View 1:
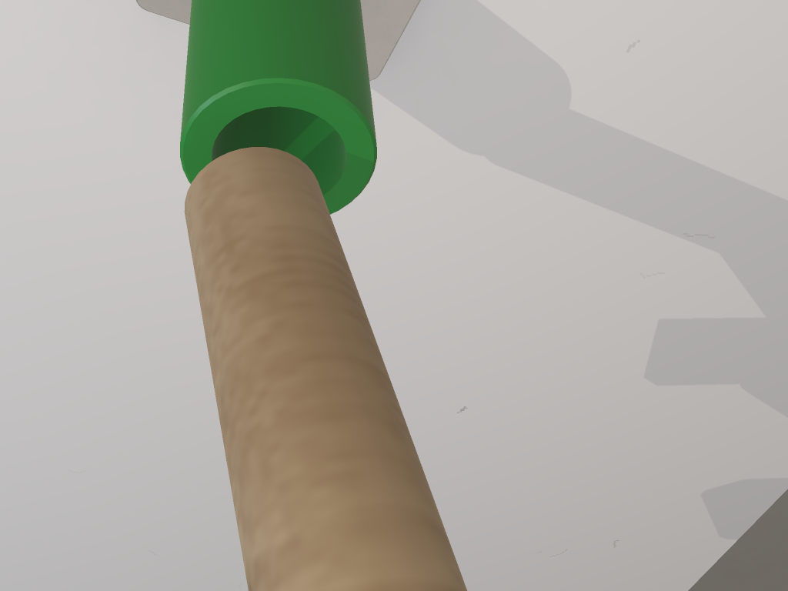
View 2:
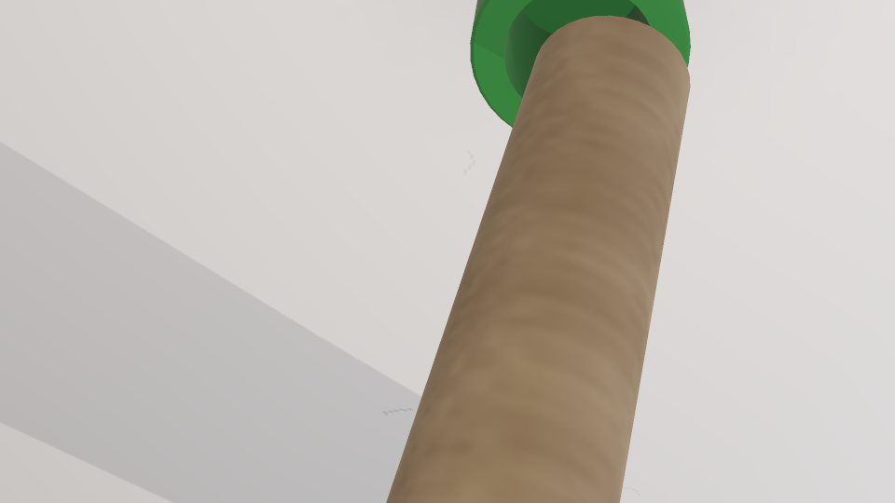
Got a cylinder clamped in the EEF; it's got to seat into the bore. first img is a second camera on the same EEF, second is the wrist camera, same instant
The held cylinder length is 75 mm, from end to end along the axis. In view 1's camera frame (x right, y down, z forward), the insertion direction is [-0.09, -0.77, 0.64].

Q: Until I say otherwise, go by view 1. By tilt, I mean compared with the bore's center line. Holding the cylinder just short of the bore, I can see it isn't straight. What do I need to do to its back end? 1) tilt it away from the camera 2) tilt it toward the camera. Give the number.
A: 1
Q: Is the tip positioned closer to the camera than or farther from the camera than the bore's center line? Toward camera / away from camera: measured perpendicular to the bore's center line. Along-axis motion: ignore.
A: Farther
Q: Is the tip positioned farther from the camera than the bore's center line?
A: Yes
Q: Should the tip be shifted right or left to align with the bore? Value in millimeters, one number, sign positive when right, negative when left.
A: 3
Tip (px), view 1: (254, 206)
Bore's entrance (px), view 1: (279, 159)
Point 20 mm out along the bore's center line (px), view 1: (281, 283)
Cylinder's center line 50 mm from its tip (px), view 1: (346, 553)
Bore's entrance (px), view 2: (578, 55)
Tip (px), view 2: (610, 82)
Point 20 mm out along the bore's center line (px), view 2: (580, 151)
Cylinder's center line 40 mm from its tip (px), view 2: (532, 392)
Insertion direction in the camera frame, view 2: [0.09, -0.60, 0.79]
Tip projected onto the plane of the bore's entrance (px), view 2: (608, 50)
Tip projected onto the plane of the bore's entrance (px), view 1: (254, 164)
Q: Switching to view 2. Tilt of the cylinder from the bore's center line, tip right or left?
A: Right
